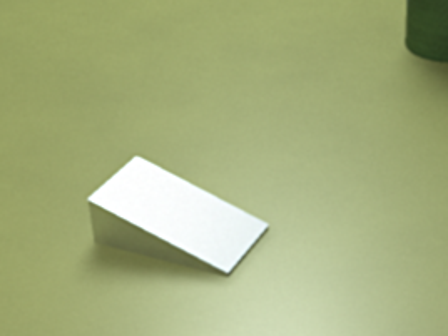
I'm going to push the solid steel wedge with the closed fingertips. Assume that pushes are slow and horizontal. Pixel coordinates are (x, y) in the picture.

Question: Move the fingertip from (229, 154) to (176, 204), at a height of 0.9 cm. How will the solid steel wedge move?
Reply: It slides along with almost no turn.
